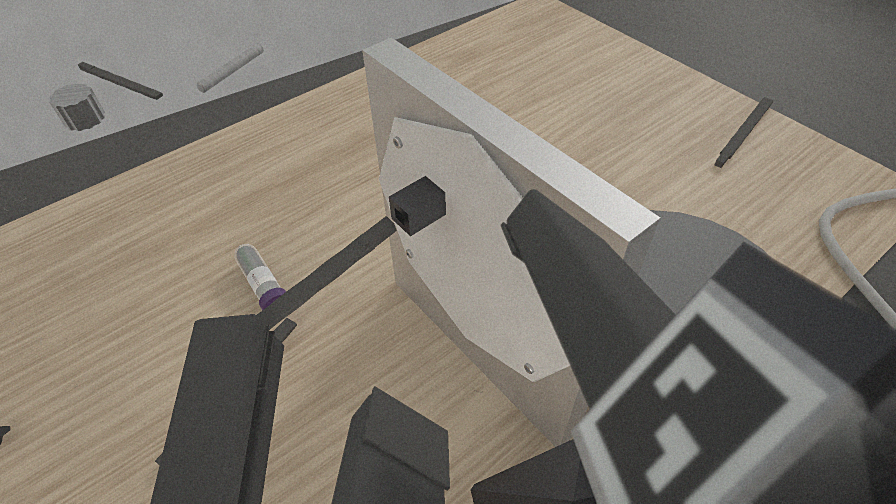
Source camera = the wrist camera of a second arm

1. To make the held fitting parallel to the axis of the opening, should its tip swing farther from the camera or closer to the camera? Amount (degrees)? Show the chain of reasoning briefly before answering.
If it were straight, the held fitting would be seen about 70° from end-on
It's seen about 77° from end-on
Its back end leans 77 - 70 = 7° farther from the camera, so its tip points closer to the camera
Answer: 7 degrees farther
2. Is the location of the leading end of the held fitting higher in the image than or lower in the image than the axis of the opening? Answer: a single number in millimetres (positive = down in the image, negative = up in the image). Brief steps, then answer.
Tip at (391, 223), opening at (399, 216)
Gap along the axis ≈ 2.5 mm
Pushed straight in, it lands at (397, 219)
Its miss has a component of 1.6 px down in the image
Scale that way ≈ 2.9 px/mm
Offset = 1.6 / 2.9 = 0.6 mm
Answer: 0.6
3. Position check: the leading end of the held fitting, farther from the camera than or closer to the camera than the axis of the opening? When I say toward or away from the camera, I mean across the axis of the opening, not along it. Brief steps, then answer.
Tip at (391, 223), opening at (399, 216)
Gap along the axis ≈ 2.5 mm
Pushed straight in, it lands at (397, 219)
Its miss has a component of 3.3 px farther from the camera
Scale that way ≈ 1.05 px/mm
Offset = 3.3 / 1.05 = 3.1 mm
Answer: farther
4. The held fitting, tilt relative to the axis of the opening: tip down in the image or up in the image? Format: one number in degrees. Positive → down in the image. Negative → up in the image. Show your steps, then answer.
Tip at (391, 223)
50 mm back along its center line: (272, 315)
If it were straight, that would be at (262, 299)
The difference has a component of 18.5 px down in the image
At about 3.15 px/mm, that's 18.5 / 3.15 = 5.9 mm
Its back end leans asin(5.9 / 50) = 7° that way, so its tip points up in the image
Answer: -7
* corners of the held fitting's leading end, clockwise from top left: (386, 215), (394, 223), (397, 230), (389, 223)
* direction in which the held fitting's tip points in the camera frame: [0.75, -0.61, 0.26]
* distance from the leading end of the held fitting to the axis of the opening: 3.2 mm
